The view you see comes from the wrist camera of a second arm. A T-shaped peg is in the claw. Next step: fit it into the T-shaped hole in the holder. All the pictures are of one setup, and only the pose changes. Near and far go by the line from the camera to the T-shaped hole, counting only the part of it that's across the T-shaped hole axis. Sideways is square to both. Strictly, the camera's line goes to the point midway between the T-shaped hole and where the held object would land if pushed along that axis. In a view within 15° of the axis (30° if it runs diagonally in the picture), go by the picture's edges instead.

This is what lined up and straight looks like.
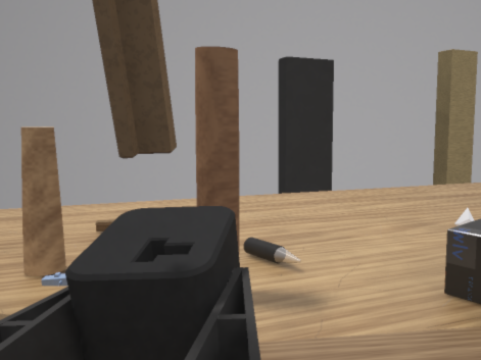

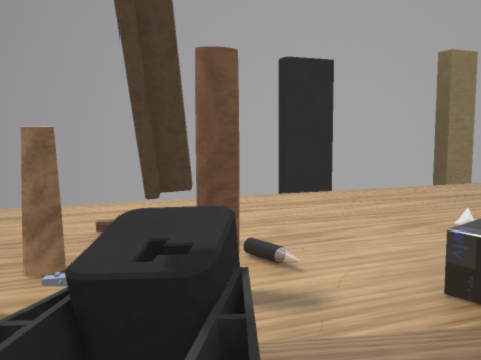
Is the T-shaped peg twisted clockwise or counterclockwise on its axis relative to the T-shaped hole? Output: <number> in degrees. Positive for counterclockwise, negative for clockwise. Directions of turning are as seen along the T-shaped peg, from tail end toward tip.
+13

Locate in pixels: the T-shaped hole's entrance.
(166, 248)
